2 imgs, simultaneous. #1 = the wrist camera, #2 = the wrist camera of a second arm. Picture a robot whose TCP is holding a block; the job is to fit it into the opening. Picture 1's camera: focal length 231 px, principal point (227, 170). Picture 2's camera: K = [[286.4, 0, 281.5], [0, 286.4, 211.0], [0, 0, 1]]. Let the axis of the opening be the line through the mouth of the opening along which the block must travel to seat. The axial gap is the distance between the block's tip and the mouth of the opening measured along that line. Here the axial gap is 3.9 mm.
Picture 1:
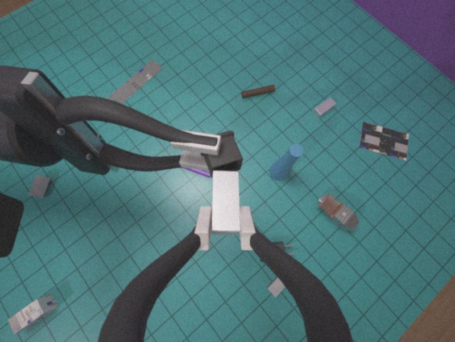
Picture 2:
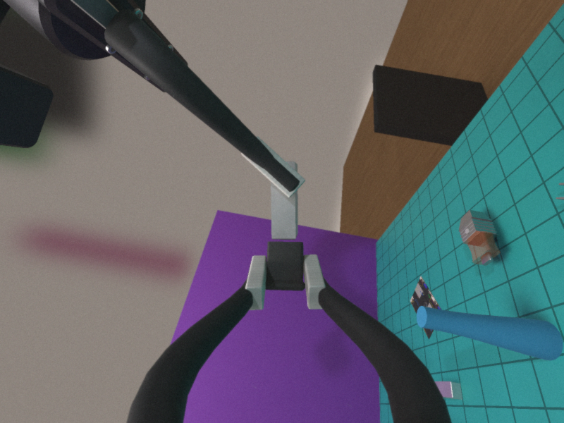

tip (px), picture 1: (224, 174)
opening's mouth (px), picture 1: (227, 168)
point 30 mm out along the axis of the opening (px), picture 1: (243, 208)
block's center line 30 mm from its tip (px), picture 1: (225, 217)
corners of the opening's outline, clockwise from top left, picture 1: (215, 168), (239, 160), (237, 169), (215, 176)
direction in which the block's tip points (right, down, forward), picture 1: [-0.01, -0.90, 0.44]
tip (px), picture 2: (285, 236)
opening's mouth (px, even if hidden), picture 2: (286, 244)
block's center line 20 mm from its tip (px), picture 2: (285, 199)
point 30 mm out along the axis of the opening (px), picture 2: (287, 192)
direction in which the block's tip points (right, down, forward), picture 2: [0.01, 1.00, 0.10]
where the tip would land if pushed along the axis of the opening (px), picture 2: (285, 243)
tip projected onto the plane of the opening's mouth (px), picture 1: (223, 169)
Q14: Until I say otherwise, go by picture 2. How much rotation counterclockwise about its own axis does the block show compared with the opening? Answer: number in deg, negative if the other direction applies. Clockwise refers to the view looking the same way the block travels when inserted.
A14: -2
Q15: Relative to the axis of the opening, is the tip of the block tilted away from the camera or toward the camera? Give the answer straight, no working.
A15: away
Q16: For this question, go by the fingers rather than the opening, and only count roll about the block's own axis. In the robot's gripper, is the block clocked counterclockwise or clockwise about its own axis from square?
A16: clockwise
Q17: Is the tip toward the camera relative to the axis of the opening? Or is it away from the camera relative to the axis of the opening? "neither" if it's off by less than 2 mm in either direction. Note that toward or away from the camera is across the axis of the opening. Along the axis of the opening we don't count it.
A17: toward
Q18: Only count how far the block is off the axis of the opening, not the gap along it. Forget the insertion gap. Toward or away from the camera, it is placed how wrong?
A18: Too much toward the camera
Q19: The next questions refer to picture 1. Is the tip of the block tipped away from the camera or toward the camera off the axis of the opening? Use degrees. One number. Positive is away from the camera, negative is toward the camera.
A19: +5
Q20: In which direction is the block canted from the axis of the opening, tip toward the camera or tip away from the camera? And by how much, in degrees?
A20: away, 5 degrees
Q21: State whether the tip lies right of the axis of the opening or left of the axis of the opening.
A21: left
